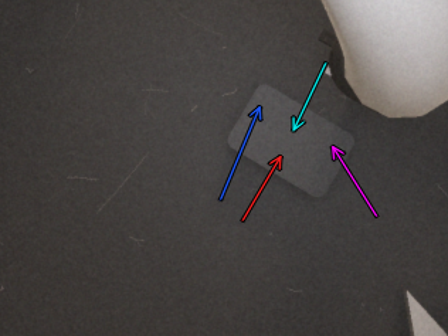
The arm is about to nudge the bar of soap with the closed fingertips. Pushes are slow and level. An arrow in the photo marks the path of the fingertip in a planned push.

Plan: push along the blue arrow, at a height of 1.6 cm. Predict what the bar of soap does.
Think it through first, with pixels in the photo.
The push goes from (220, 199) to (259, 107).
In the photo, it goes mostly up.
The center of mass is at (290, 140).
The push's line passes left of the center of mass.
Pushing up, left of the center of mass, turns it clockwise.
Answer: It slides, and turns clockwise by about 40° (seen from above).
